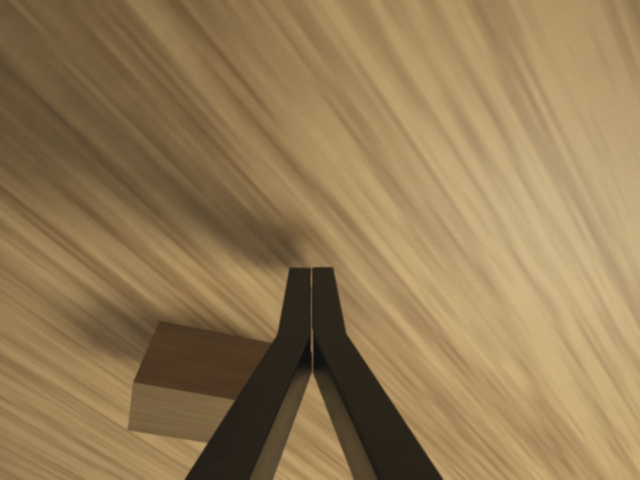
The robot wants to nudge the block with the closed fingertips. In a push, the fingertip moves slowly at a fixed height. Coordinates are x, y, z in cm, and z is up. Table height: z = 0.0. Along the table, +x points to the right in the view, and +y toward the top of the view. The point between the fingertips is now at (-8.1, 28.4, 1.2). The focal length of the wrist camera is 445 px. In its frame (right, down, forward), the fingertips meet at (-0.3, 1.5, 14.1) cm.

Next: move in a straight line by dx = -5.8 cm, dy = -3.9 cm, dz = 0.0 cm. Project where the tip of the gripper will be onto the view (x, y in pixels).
(152, 376)

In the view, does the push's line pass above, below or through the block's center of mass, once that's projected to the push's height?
Above it

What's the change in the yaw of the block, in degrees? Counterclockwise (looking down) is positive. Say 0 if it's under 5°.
36
